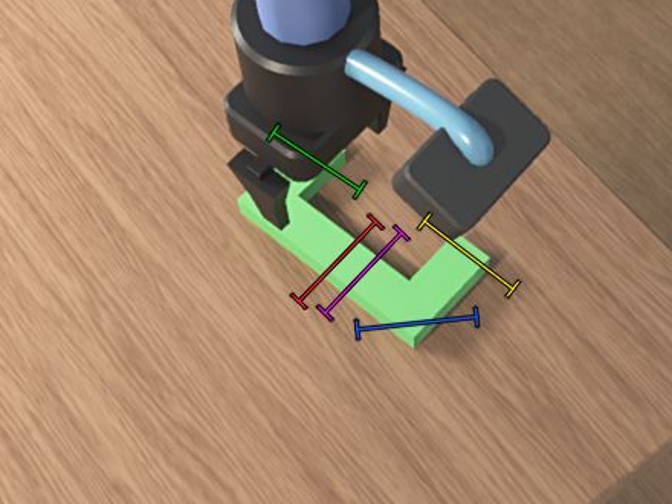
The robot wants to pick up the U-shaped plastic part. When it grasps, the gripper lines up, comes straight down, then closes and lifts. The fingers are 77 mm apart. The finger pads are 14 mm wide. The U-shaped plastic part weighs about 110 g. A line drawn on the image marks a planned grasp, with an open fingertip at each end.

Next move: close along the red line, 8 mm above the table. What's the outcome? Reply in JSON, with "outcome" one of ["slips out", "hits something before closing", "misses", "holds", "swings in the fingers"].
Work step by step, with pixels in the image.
Open fingertips: (298, 301) and (375, 221)
Way in: clear.
The fingers overlap it by 10 mm from their tips.
Width at the pads: 27 mm
Once gripped, the pads press on it head-on.
Weight: about 110 g
Center of mass: (353, 243), 15 mm horizontally from the middle of where it's gripped
The pads can hold that.
Answer: {"outcome": "holds"}
